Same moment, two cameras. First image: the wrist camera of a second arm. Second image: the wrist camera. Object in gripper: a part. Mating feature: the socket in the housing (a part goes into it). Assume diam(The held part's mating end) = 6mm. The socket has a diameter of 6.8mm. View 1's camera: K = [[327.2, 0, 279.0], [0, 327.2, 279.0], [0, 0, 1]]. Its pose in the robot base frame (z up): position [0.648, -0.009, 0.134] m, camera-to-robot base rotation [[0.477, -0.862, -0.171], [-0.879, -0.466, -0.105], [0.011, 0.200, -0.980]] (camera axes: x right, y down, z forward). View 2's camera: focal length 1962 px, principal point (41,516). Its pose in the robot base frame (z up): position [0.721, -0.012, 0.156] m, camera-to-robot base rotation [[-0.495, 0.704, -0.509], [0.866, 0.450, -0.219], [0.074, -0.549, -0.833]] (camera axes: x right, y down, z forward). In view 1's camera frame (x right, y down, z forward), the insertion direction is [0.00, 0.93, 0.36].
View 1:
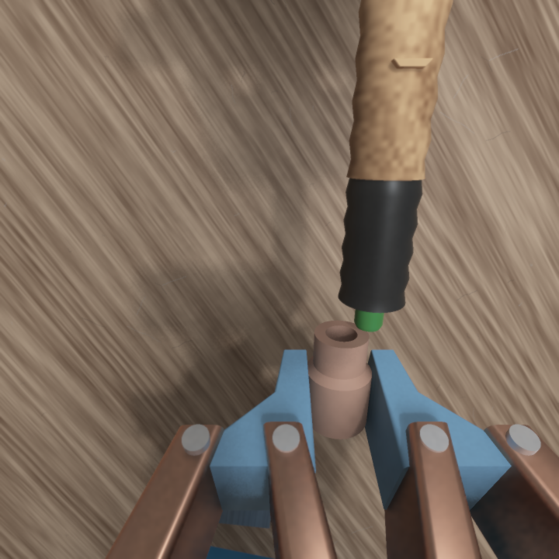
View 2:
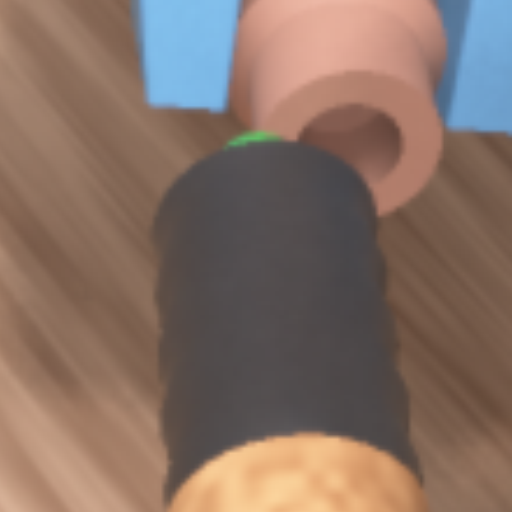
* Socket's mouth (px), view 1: (341,333)
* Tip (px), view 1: (367,325)
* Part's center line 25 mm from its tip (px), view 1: (381,209)
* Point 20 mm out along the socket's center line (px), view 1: (348,243)
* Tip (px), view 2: (257,166)
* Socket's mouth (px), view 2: (348,149)
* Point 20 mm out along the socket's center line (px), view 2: (384,367)
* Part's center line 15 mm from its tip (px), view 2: (274,326)
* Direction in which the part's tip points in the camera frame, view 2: [0.01, -0.73, 0.68]
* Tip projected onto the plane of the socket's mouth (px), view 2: (256,152)
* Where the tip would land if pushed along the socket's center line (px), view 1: (367,331)

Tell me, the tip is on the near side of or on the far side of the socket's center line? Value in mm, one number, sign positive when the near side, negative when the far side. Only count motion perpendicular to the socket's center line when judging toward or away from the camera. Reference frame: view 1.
-2.2

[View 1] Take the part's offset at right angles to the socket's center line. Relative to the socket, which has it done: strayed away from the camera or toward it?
away

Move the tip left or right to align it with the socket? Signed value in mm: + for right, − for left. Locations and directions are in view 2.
+5.7

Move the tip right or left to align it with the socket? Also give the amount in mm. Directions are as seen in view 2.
5.7 mm right
